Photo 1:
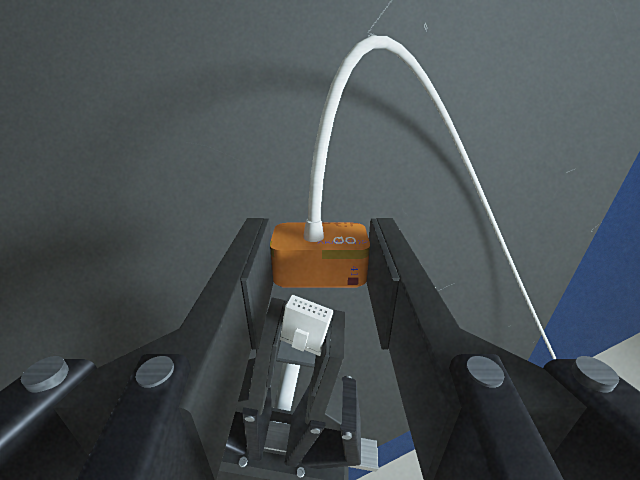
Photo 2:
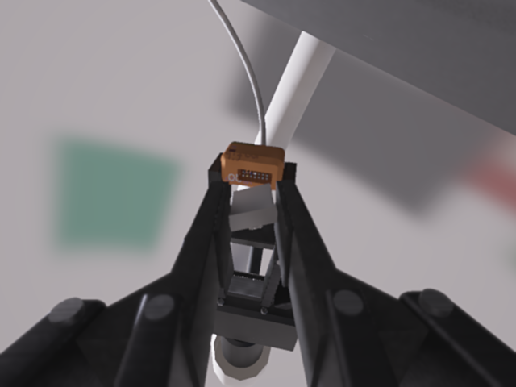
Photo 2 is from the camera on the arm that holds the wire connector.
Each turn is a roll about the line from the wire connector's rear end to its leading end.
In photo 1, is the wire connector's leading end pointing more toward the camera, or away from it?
Toward
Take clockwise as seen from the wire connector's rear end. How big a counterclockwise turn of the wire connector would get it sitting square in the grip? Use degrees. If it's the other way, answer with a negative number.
-13
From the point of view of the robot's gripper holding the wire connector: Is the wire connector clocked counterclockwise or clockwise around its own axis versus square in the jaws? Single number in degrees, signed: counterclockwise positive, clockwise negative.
13
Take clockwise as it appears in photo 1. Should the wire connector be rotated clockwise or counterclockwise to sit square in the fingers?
Counterclockwise
